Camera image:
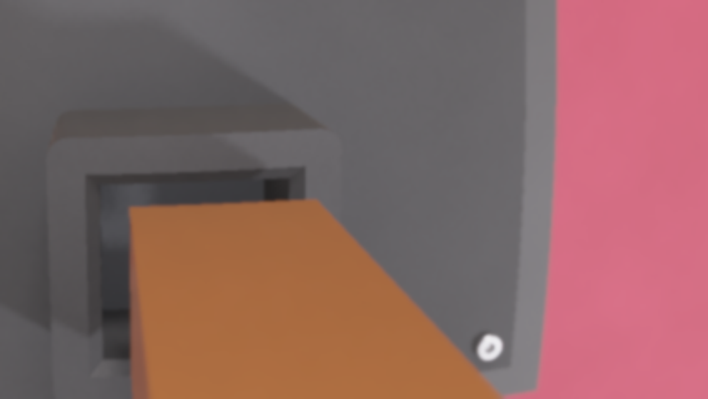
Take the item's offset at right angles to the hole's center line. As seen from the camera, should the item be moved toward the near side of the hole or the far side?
near
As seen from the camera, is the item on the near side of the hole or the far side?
far
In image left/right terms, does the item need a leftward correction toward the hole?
Yes
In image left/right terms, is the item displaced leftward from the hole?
No
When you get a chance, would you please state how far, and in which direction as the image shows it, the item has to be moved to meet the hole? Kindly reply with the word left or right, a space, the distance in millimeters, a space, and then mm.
left 3 mm
